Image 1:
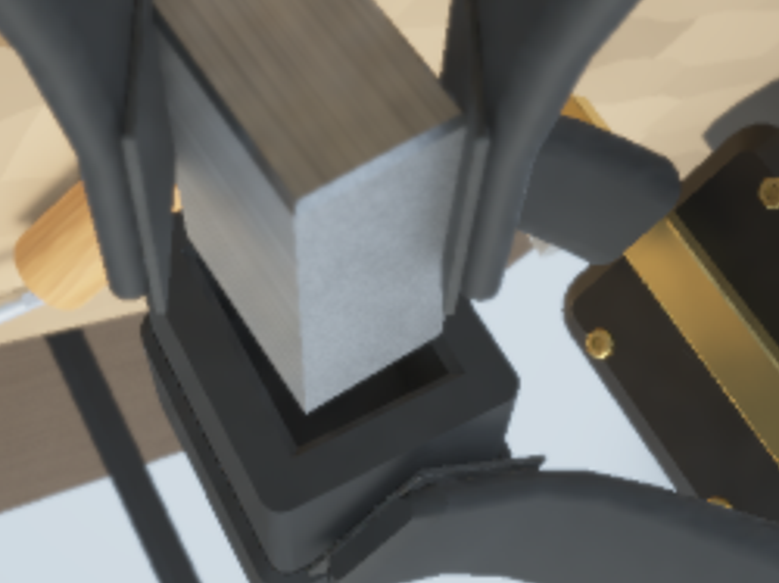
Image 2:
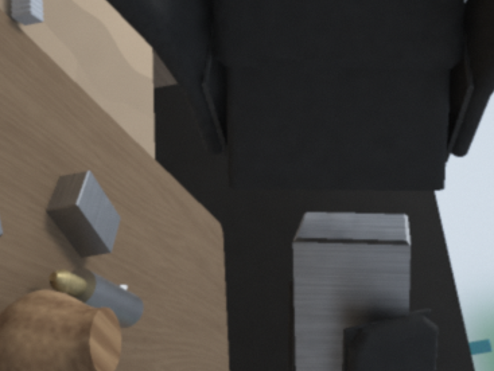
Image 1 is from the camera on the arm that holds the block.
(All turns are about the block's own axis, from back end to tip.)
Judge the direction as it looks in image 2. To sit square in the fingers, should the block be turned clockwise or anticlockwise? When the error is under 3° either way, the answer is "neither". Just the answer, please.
anticlockwise

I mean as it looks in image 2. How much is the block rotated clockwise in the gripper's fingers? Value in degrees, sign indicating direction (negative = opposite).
32
